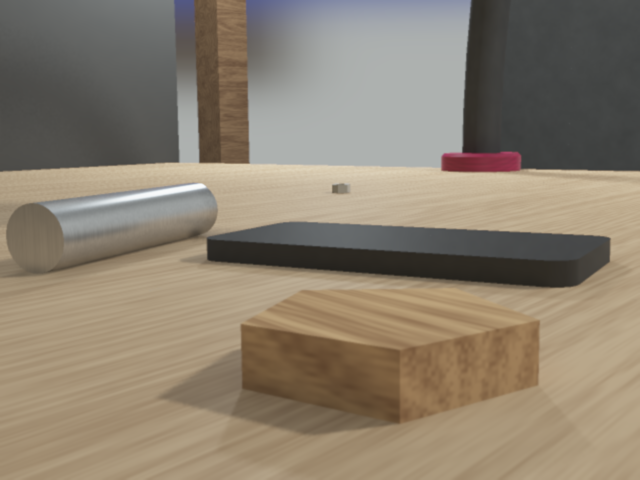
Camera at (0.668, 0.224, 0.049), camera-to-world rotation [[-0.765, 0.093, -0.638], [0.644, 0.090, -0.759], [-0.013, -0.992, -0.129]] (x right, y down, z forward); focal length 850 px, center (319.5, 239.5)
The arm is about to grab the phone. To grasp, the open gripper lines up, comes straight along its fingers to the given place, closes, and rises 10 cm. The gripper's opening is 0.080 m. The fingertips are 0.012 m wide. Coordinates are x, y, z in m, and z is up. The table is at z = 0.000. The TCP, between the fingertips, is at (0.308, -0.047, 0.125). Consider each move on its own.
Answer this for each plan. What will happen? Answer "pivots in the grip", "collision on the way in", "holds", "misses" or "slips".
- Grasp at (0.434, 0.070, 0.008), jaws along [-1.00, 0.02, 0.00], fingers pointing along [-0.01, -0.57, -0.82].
slips
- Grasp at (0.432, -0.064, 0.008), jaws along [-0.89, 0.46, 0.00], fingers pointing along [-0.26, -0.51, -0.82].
slips
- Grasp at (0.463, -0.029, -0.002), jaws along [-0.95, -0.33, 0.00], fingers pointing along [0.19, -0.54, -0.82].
collision on the way in
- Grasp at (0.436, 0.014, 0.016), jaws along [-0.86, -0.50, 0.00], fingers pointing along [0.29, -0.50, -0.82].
misses
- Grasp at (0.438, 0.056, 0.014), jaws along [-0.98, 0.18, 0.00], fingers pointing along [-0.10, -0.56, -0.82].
misses
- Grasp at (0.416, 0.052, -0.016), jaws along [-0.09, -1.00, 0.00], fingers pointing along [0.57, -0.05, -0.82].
collision on the way in
